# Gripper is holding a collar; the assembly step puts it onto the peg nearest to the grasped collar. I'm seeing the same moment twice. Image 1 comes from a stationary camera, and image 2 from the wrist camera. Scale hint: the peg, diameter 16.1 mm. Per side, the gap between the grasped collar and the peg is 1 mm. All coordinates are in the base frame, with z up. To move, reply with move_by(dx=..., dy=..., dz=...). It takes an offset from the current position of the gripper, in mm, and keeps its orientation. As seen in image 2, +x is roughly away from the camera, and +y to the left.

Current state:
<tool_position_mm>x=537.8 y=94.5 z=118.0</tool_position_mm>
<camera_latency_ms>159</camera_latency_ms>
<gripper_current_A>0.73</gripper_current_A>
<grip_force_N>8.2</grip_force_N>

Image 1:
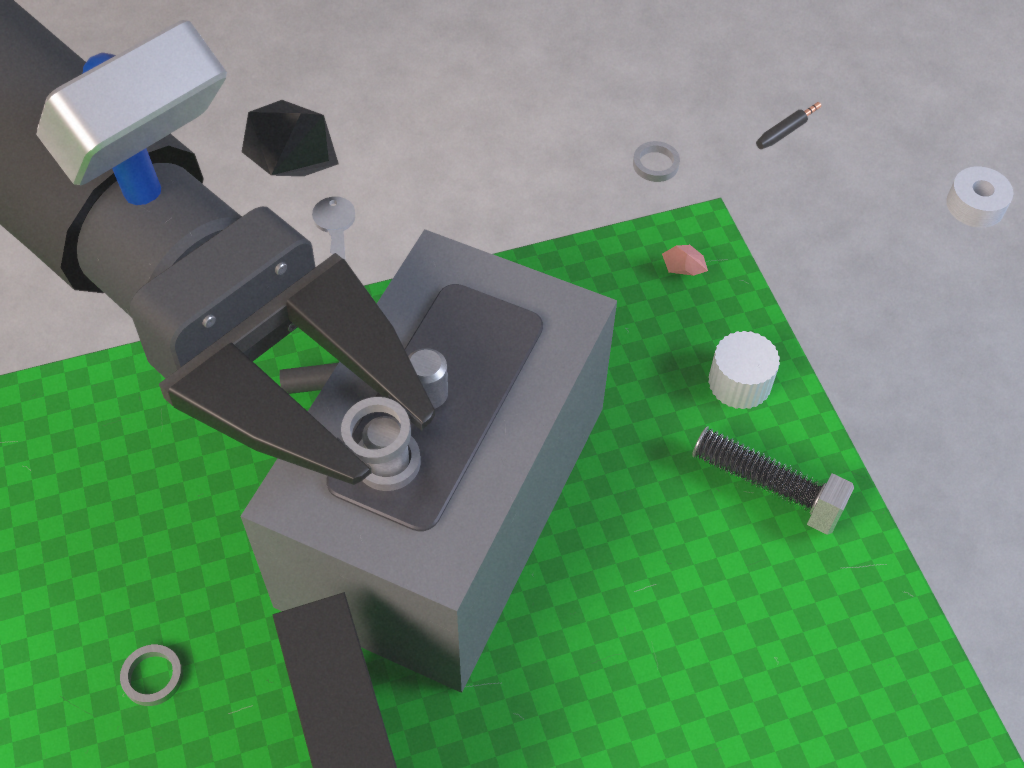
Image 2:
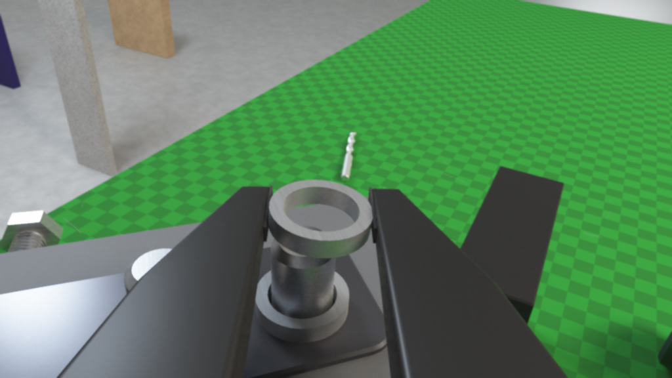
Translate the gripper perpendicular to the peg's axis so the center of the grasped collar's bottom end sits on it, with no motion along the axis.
move_by(dx=-0.3, dy=3.7, dz=0.0)
